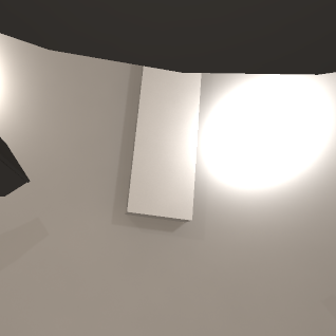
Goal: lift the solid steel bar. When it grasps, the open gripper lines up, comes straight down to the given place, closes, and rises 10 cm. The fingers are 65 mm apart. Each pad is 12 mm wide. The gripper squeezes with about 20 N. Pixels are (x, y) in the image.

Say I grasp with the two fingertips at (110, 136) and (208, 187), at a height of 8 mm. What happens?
It swings in the fingers, since they grip too far from its center of mass.
